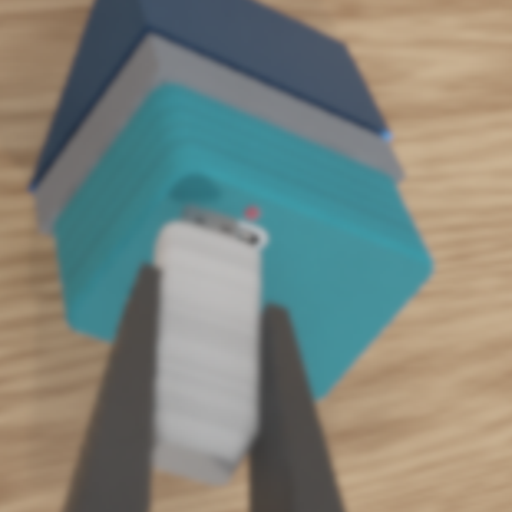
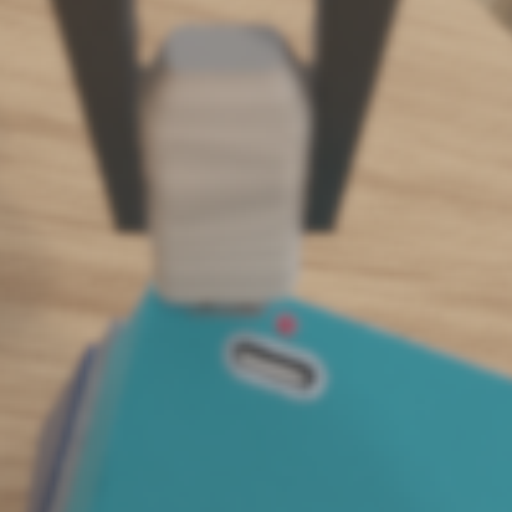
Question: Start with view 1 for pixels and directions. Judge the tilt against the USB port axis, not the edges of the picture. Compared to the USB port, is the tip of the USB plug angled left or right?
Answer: Right.
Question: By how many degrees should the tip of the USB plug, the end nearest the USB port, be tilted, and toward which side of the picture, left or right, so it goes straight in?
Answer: 12° to the left
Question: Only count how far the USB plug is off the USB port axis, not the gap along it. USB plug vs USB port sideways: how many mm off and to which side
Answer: 2.4 mm, left
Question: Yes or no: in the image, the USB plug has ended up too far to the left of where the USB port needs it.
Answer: Yes
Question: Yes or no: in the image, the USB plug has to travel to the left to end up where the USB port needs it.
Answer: No
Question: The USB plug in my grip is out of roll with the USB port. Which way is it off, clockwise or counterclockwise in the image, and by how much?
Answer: Counterclockwise, by 15°.
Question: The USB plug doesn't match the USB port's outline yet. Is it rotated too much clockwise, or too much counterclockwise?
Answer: It's rotated too much counterclockwise.
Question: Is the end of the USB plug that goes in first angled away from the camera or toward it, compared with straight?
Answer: away
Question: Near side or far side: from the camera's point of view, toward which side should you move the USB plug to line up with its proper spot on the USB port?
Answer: Far side
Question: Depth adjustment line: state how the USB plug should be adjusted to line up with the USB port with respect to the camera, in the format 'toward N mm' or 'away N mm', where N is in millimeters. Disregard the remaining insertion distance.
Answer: away 6.8 mm
